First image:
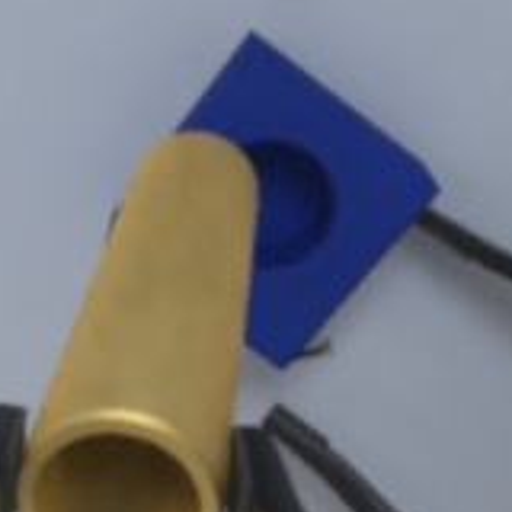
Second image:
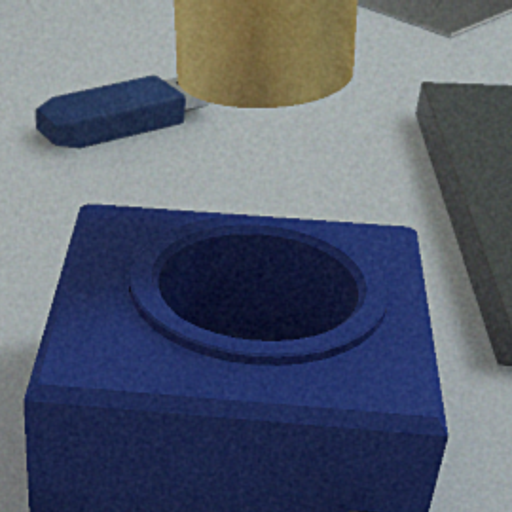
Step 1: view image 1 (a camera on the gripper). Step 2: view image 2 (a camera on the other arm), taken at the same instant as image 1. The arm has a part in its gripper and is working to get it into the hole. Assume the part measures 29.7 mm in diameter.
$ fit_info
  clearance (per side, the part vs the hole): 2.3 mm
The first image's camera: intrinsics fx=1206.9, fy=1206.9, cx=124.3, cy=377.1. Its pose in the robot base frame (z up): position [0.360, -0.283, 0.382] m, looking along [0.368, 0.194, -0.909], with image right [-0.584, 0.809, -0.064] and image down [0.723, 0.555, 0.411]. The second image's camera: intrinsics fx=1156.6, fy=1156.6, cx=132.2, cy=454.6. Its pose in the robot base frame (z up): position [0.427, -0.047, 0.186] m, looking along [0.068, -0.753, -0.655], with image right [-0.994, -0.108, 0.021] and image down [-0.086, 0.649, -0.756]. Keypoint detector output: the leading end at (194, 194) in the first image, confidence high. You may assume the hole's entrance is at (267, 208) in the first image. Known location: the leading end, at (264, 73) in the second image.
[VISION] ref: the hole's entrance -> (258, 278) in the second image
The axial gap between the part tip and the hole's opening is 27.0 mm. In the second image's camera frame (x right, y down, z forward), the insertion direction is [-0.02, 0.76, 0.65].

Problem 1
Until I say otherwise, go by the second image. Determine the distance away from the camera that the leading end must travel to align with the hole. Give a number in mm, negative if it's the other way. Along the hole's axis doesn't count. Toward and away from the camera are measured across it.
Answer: -22
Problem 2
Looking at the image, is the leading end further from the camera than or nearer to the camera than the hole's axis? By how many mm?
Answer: 22 mm further
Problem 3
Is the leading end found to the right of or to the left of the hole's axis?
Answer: Left
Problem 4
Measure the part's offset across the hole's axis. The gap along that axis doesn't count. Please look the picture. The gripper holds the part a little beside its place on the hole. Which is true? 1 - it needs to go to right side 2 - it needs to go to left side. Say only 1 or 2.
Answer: 1
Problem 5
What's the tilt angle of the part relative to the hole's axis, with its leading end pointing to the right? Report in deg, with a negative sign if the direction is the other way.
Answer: 5
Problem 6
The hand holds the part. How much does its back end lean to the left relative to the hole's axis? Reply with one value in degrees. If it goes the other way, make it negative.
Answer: 5
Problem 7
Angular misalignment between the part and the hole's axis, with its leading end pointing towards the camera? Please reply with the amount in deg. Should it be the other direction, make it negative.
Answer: 1
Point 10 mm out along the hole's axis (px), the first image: (269, 219)
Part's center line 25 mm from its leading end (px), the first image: (184, 232)
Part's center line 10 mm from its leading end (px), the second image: (265, 13)
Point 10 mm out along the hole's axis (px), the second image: (264, 226)
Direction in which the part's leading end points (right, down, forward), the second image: [0.07, 0.77, 0.63]
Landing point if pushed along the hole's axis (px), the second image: (250, 215)
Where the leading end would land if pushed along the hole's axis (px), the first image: (195, 165)
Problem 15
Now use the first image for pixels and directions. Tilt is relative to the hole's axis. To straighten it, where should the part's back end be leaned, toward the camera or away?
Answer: It should be leaned toward the camera.
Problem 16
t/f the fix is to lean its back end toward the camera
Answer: true
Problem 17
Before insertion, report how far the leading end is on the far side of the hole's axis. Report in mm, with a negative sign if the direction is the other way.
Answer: -13
